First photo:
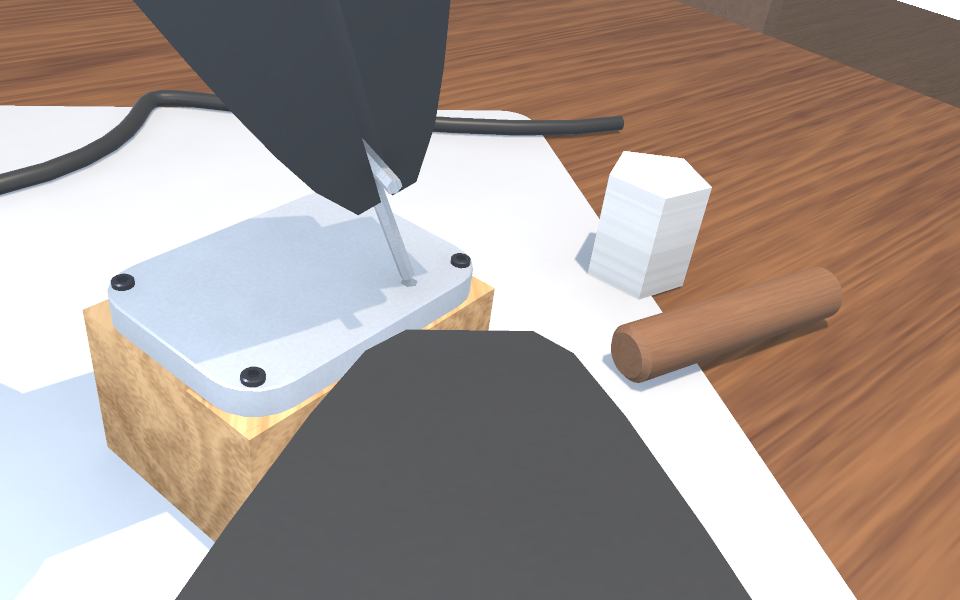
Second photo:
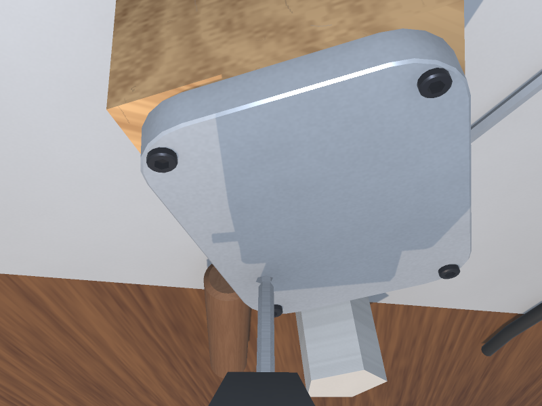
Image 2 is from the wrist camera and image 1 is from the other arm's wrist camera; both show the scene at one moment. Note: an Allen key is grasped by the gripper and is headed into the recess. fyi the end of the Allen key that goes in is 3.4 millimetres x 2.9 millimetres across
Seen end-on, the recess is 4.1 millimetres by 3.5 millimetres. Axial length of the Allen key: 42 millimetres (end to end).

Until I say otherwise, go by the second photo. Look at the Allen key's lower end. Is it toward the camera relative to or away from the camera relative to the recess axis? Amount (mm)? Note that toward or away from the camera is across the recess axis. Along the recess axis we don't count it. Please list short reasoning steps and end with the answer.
The second photo: leading end at (266, 286), recess at (264, 279)
The first photo: leading end at (407, 275), recess at (409, 282)
Let g be the gap along the axis, d the offset away from the second photo's camera, and s the offset to the right in the second photo
s ≈ 0.2 mm
In the second photo it looks 1.5 mm out along the axis: 0.88 g + 0.47 d = 1.5
In the first photo it looks -0.5 mm across the axis (right is positive): 0.81 d - 0.58 s = -0.5
Solving: g = 2.0 mm, d = -0.5 mm
Answer: 0.5 mm toward
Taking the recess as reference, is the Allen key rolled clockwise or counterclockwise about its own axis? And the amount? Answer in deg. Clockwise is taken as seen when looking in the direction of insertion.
19° clockwise
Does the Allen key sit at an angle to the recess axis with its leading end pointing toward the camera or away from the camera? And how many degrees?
23° away
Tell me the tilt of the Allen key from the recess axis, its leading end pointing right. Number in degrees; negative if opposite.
4
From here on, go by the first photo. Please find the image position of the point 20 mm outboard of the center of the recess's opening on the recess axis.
(415, 206)
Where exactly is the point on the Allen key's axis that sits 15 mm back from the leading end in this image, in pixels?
(391, 232)
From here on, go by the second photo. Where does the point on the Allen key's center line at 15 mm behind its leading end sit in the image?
(265, 334)
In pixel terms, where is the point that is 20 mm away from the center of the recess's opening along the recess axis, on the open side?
(273, 366)
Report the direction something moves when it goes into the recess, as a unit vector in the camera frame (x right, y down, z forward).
[-0.10, -0.81, 0.58]
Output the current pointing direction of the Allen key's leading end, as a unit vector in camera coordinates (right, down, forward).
[0.00, -0.52, 0.85]
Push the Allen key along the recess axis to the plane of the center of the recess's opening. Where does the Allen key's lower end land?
(265, 278)
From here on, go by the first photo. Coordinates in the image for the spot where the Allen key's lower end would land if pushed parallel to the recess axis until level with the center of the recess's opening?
(407, 282)
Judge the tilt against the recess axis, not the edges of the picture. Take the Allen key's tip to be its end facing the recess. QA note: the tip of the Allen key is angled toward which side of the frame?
Right
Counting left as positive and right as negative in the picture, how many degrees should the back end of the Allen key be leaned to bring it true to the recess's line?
-16°
